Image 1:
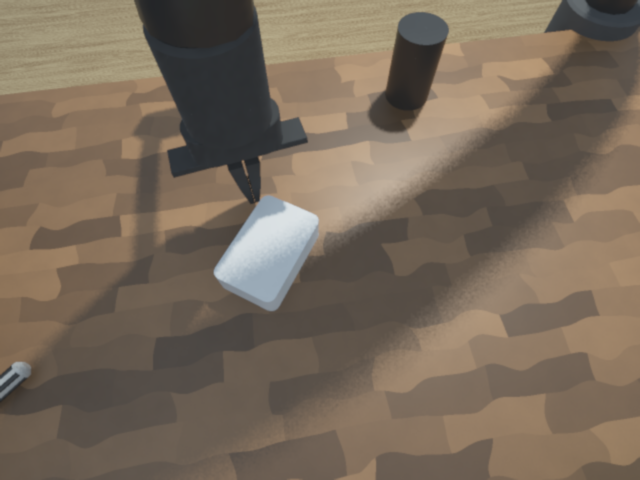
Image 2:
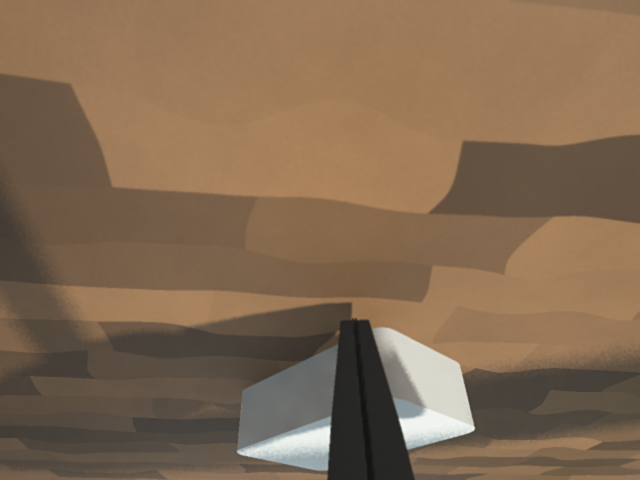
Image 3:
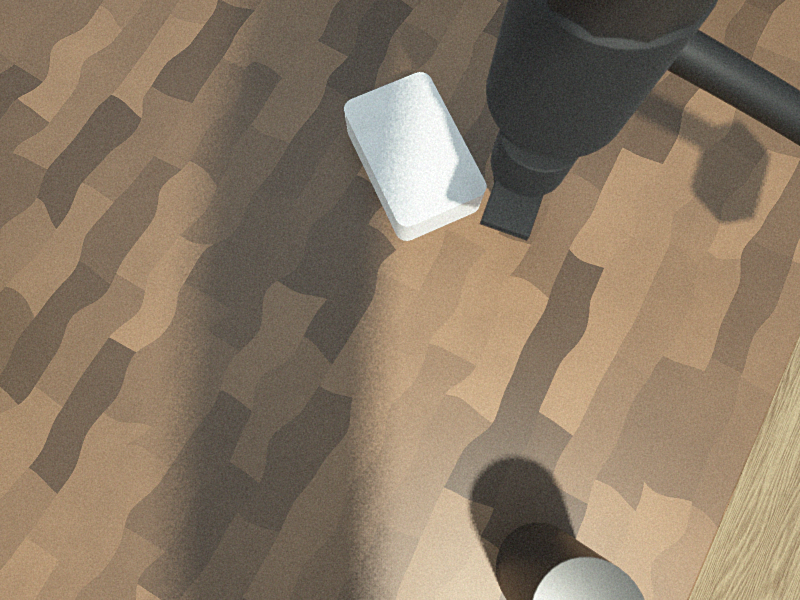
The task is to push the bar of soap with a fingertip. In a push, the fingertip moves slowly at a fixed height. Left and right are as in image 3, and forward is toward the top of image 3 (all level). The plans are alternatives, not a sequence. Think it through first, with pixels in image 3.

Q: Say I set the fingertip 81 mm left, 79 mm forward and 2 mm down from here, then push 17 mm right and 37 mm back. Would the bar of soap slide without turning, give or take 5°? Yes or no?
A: Center of mass: (413, 157)
Path: (367, 72) to (395, 129)
The line of the push goes through the center of mass.
That leaves almost no lever to turn it.
Answer: Yes

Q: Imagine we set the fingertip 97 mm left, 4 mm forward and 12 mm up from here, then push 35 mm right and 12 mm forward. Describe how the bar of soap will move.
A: Center of mass: (413, 157)
Path: (334, 178) to (398, 157)
Looking along the push, its line passes 1 mm right of the center of mass.
That leaves almost no lever to turn it.
Answer: It slides along with almost no turn.
